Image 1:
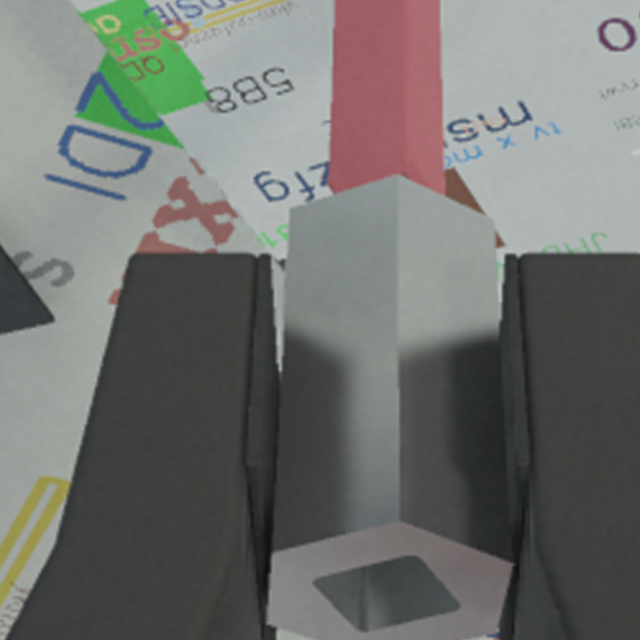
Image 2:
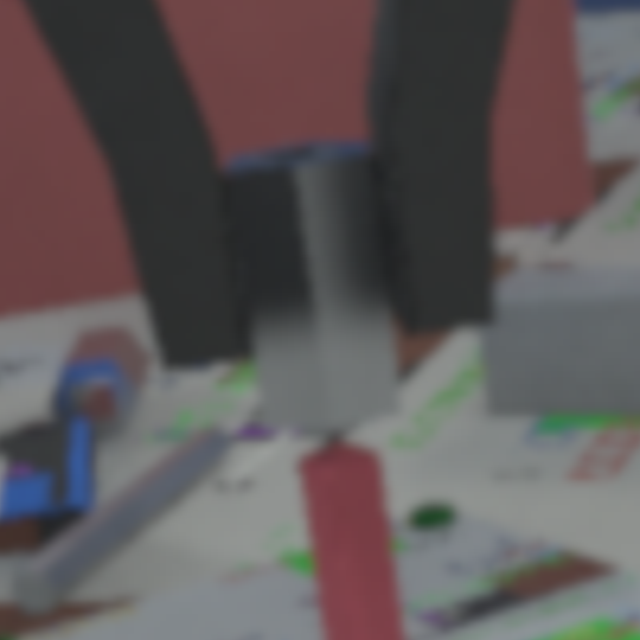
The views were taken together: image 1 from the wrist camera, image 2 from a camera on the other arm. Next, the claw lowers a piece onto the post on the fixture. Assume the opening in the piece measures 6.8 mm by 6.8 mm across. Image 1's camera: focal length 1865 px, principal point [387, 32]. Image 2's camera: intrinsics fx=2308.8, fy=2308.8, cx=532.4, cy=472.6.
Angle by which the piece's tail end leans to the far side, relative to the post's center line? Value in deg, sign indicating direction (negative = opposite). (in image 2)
0
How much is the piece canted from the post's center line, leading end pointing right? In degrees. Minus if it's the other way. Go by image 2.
0
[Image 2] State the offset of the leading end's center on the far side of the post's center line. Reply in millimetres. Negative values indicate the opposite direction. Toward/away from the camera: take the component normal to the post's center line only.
0.0
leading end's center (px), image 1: [387, 248]
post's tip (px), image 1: [387, 205]
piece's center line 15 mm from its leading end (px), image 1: [387, 437]
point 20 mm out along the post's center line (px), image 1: [386, 453]
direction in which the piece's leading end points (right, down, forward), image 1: [0.00, -0.69, 0.72]
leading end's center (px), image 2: [333, 413]
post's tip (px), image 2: [338, 450]
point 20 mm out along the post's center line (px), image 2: [310, 252]
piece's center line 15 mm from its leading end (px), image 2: [312, 263]
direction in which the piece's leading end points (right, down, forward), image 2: [0.11, 0.95, 0.28]
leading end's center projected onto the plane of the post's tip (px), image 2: [338, 450]
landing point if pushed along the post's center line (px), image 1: [387, 205]
